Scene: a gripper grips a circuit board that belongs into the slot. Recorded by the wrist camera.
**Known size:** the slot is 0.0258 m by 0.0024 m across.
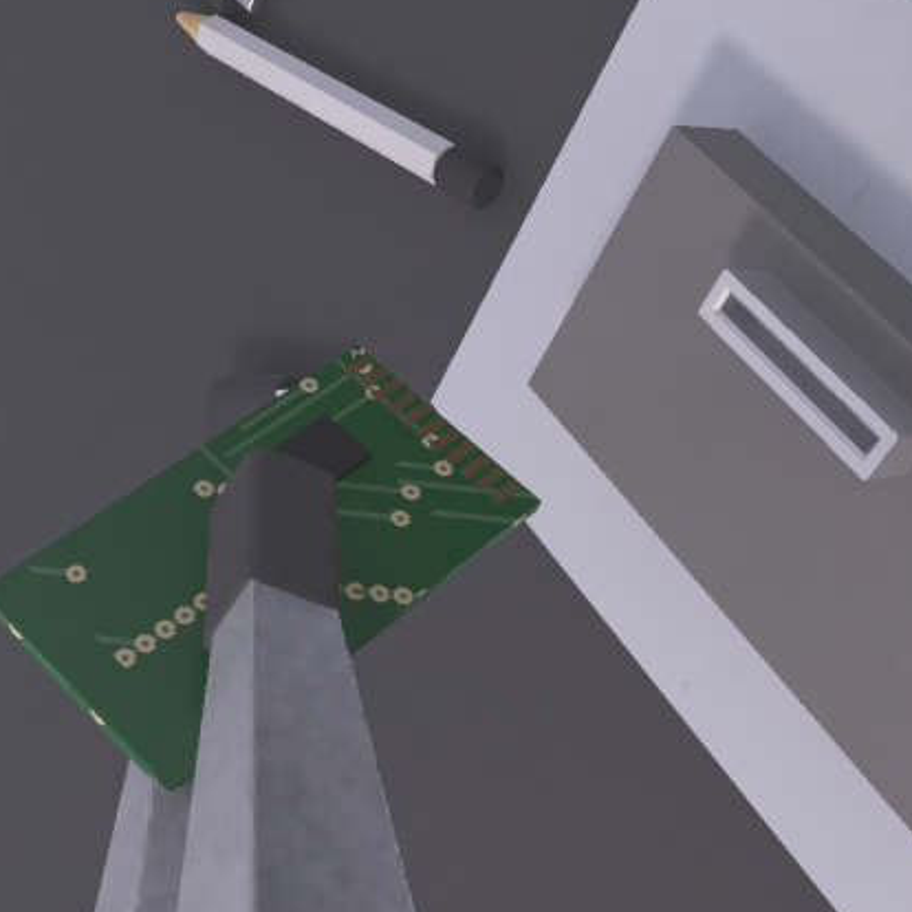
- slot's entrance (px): x=792, y=371
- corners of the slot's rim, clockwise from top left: x=726, y=292, x=875, y=438, x=863, y=455, x=716, y=309
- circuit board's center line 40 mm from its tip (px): x=143, y=639
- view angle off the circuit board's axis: 53 degrees
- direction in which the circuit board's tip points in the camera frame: [0.72, -0.50, 0.47]

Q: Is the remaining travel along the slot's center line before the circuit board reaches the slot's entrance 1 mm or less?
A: no
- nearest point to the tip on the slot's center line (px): x=479, y=388
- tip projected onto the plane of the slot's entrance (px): x=757, y=403
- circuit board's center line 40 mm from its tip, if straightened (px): x=89, y=450

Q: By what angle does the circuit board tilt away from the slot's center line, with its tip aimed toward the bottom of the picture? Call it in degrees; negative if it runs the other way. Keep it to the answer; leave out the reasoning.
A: -25

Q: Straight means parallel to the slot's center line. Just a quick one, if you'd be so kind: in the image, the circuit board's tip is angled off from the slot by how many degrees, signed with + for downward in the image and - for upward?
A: -25°

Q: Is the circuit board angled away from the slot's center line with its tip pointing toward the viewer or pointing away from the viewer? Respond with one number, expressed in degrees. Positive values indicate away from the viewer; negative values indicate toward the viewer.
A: 1

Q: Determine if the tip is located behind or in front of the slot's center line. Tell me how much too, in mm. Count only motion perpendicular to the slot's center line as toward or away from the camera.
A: behind, 5.0 mm

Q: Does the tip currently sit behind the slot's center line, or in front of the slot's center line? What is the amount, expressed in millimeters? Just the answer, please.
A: behind, 5.0 mm
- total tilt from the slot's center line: 25 degrees
